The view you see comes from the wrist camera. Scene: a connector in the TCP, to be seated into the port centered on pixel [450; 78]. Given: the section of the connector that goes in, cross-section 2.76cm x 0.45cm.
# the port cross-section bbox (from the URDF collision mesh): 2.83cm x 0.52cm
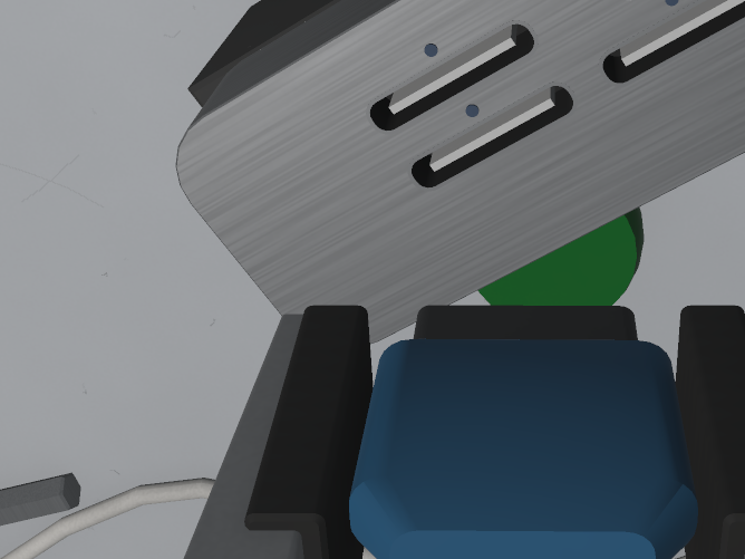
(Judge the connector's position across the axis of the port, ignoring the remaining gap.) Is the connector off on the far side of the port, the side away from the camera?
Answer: Yes
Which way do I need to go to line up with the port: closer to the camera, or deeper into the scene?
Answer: Closer to the camera.
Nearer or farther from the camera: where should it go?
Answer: nearer
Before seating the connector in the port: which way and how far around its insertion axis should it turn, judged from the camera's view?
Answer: counterclockwise 32°
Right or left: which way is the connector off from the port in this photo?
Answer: It's off to the right.
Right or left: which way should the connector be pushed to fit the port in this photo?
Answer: It should be pushed to the left.
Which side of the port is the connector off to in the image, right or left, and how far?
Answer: Right, 14.4 mm
